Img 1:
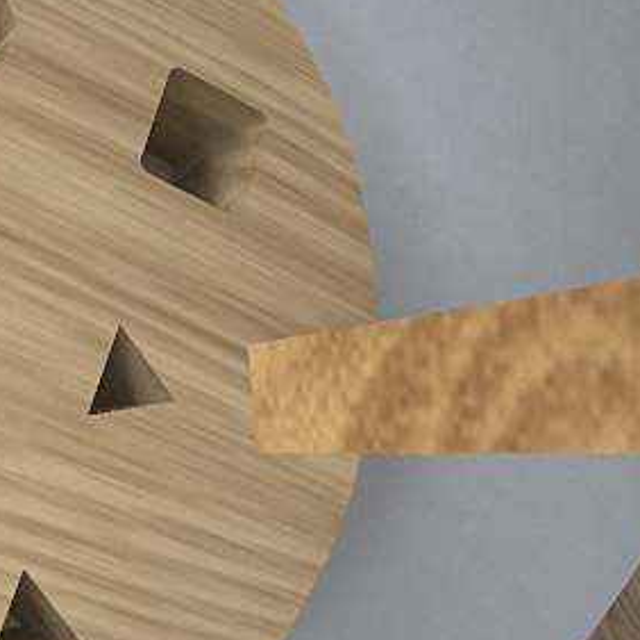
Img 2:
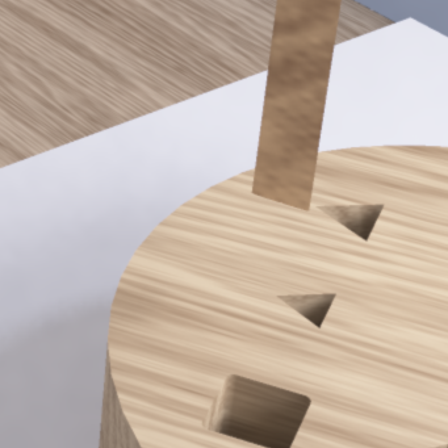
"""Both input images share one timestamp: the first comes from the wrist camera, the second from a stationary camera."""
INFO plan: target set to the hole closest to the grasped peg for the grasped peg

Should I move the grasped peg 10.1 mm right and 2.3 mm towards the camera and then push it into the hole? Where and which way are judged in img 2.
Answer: Not yet. Turn the grasped peg 26° clockwise, as seen from its tail end. Then make that move, and push it straight in.
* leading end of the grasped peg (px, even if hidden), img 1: (276, 397)
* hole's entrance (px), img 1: (128, 379)
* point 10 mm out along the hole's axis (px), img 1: (154, 376)
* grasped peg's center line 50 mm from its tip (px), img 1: (527, 375)
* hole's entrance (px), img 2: (310, 305)
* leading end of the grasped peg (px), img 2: (286, 195)
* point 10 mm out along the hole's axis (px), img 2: (315, 273)
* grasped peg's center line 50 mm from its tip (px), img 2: (312, 13)
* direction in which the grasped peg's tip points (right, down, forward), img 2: [-0.10, 0.86, 0.50]
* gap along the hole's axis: 30.0 mm
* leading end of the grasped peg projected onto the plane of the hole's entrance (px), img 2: (272, 294)
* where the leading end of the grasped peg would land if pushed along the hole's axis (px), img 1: (180, 405)

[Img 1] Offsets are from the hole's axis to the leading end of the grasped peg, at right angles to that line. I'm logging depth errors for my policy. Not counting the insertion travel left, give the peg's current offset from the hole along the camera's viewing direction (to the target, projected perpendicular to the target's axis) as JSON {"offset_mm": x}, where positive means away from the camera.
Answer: {"offset_mm": 9.0}

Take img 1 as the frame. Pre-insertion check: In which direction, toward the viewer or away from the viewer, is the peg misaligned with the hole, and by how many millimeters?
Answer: Away from the viewer, 9.0 mm
